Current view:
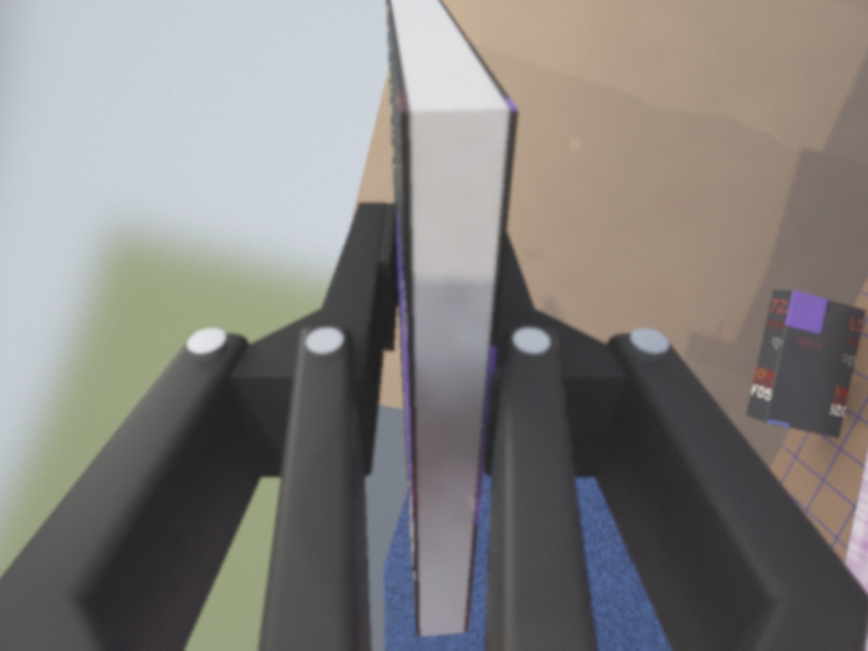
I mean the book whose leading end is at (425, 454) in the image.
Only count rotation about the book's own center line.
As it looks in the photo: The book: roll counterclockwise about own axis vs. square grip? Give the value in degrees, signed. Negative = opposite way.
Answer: 5
